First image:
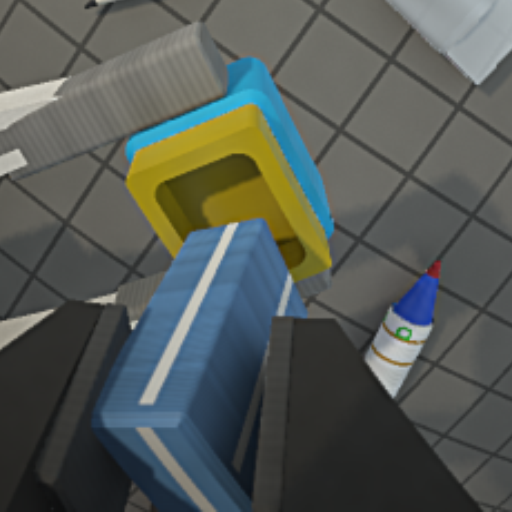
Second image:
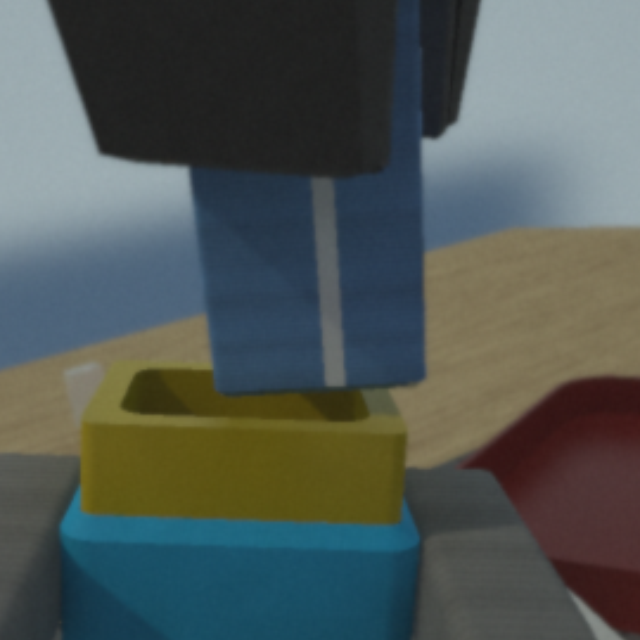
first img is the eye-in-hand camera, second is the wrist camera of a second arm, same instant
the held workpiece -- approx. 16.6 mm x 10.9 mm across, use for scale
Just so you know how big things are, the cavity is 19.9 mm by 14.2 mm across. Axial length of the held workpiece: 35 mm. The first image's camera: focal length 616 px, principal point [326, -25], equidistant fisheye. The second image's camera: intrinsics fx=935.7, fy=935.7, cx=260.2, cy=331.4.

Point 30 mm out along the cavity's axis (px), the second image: [259, 20]
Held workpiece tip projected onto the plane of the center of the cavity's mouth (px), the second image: [318, 396]

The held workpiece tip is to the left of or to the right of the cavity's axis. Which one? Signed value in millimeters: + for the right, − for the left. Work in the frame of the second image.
6

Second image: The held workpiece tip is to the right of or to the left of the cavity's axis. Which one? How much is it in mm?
6 mm right

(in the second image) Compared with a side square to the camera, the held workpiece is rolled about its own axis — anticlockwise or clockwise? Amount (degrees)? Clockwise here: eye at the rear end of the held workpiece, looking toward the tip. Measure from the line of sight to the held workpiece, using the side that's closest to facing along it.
2° clockwise
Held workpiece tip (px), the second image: [320, 366]
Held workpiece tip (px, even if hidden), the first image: [250, 272]
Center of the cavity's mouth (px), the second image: [245, 392]

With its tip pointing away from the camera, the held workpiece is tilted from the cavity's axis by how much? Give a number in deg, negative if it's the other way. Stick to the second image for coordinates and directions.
12
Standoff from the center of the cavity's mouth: 3 mm
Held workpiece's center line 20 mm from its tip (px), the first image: [211, 375]

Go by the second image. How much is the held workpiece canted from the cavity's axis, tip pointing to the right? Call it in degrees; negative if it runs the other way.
7

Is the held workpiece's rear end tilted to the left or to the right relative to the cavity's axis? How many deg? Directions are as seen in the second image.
7° left

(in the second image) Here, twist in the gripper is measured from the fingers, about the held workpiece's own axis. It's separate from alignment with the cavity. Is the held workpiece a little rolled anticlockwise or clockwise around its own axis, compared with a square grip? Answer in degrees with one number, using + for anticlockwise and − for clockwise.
19
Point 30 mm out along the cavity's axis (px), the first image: [233, 400]

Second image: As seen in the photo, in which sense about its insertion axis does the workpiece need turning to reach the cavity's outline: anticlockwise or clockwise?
anticlockwise
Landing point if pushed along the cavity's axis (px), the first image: [250, 260]
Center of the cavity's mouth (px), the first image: [232, 227]
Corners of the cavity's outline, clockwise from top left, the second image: [138, 367], [354, 375], [373, 423], [115, 413]
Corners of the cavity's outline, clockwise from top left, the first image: [147, 187], [247, 147], [311, 260], [219, 295]
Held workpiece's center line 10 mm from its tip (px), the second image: [312, 254]

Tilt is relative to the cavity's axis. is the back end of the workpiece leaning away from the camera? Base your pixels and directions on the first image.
no

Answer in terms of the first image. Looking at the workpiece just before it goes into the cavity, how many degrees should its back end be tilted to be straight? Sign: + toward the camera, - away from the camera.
-2°

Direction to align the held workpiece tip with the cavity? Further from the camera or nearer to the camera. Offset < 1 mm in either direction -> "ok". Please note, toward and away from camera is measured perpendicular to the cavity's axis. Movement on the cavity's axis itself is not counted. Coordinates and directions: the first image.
Nearer

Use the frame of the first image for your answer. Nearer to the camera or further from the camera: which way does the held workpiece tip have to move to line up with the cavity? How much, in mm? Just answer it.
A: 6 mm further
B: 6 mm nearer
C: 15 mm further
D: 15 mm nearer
B
